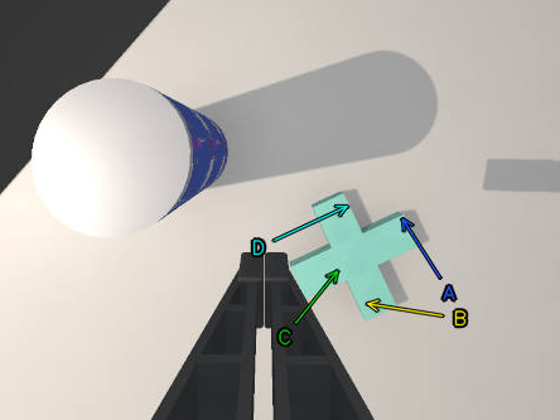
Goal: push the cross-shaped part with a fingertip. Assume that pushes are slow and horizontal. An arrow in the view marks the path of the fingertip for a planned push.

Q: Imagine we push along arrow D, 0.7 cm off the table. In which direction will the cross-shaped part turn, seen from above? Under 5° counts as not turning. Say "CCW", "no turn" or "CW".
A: CW
